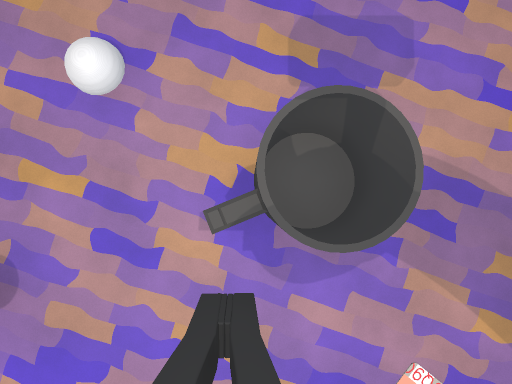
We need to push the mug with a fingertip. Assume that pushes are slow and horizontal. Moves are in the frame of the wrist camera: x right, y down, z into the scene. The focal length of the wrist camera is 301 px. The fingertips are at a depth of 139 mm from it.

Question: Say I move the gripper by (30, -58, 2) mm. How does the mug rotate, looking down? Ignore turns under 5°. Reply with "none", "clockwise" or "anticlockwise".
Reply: clockwise

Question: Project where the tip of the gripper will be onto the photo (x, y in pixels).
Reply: (292, 183)
